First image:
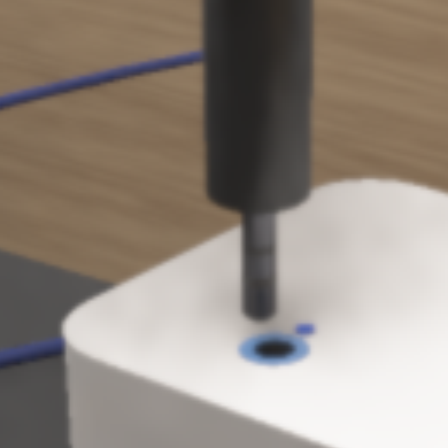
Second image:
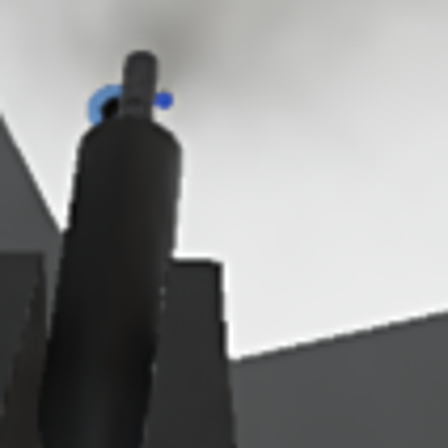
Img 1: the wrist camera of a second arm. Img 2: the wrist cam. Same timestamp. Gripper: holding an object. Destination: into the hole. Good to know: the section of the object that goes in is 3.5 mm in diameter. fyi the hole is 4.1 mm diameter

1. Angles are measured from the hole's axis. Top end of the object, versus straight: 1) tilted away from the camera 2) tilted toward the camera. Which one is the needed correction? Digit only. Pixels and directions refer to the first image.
1
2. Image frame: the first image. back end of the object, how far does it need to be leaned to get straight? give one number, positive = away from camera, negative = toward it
+4.9°
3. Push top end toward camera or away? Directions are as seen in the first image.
away
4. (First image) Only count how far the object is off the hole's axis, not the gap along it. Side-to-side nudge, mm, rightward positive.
1.4 mm
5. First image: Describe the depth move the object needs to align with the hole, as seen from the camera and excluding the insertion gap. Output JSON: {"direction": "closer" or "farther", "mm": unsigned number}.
{"direction": "closer", "mm": 6.9}
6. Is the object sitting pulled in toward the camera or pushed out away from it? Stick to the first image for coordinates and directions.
Pushed out away from the camera, 6.9 mm.
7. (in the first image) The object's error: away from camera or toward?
Away from the camera.
